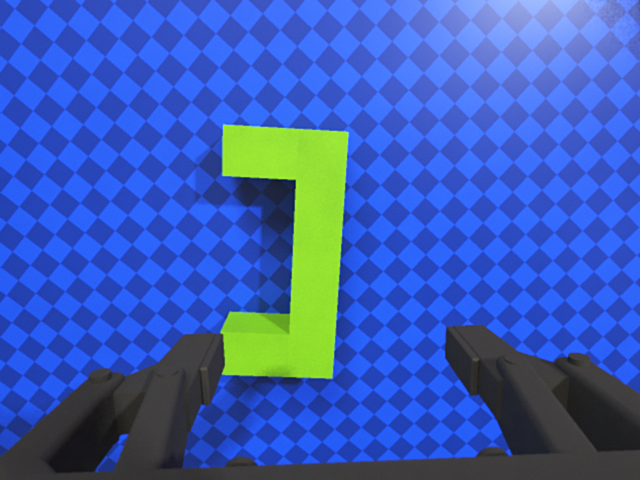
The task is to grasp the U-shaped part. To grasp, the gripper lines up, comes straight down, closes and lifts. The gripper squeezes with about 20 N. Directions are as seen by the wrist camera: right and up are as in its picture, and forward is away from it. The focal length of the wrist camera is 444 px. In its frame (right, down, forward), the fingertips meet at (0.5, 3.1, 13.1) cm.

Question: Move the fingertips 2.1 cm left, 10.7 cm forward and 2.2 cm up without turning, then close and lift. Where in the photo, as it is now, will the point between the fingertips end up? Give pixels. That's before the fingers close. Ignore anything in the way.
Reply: (290, 256)

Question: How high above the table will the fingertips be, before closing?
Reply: 0.7 cm

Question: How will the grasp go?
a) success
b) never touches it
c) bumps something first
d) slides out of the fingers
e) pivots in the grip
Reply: a
